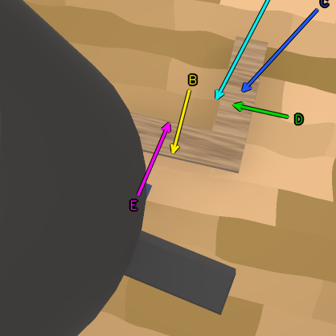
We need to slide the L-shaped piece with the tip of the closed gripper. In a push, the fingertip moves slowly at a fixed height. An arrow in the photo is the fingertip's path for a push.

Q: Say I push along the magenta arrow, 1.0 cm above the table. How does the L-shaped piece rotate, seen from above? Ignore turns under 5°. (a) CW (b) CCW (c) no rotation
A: a
